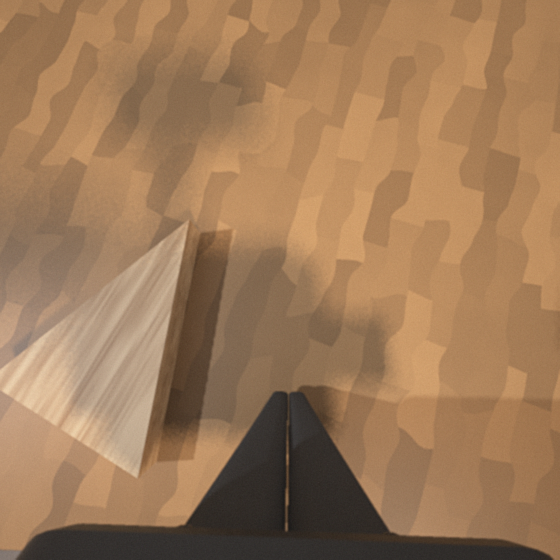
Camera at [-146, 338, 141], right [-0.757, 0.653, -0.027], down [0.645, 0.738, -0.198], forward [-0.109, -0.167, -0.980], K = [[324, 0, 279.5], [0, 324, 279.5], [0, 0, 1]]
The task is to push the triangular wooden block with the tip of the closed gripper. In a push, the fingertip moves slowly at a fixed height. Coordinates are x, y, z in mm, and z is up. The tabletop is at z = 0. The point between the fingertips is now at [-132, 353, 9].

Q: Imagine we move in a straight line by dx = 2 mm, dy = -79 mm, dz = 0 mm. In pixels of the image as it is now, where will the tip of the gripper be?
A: [163, 254]

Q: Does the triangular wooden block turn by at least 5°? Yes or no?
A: Yes

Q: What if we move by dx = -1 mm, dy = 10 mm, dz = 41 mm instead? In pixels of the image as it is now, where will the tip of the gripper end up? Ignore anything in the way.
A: [314, 452]
